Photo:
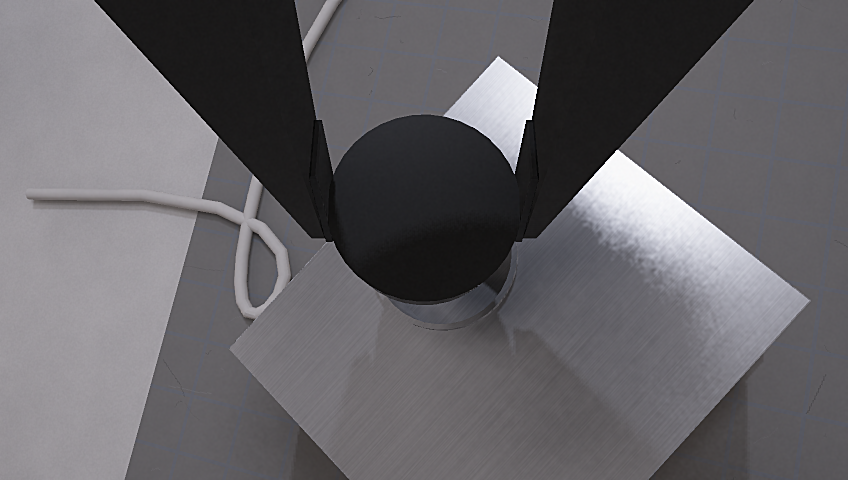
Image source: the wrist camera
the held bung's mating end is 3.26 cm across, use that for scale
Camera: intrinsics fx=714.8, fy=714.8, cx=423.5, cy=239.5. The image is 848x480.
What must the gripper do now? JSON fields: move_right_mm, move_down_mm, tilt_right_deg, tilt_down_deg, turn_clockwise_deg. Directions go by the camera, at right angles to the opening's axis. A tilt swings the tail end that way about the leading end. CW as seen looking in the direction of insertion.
{"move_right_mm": 0.1, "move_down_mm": 0.2, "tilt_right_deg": -11, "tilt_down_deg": 2, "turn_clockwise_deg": 0}
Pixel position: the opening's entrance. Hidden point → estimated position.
(441, 254)
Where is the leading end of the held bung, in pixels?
(424, 235)
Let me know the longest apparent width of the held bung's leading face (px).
131 px
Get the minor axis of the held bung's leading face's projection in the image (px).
127 px
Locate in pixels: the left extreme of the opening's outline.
(374, 256)
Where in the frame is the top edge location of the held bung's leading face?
(424, 173)
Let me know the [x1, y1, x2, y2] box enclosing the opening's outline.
[374, 186, 511, 323]
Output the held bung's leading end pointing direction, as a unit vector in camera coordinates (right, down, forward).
[0.00, 0.22, 0.98]
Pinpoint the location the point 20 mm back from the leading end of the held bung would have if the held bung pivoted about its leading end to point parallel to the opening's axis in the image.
(402, 214)
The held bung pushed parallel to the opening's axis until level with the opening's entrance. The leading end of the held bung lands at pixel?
(440, 253)
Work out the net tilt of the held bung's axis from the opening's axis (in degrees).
11°
